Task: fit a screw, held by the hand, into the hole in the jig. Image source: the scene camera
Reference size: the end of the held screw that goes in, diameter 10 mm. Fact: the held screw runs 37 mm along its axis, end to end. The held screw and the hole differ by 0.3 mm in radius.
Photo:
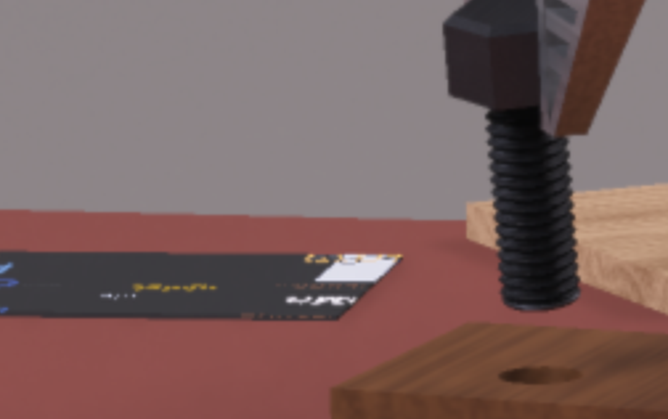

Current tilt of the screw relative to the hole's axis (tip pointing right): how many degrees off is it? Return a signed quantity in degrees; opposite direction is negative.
4

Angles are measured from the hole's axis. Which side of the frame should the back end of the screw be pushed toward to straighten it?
Right

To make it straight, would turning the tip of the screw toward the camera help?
Yes

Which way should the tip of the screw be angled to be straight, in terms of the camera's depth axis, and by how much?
Toward the camera, 10°
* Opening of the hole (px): (540, 375)
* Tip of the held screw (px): (541, 298)
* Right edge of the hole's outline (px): (583, 374)
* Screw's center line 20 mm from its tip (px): (528, 142)
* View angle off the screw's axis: 70 degrees
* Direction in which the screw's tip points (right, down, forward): [0.09, 0.90, 0.42]
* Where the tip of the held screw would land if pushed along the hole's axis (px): (542, 376)
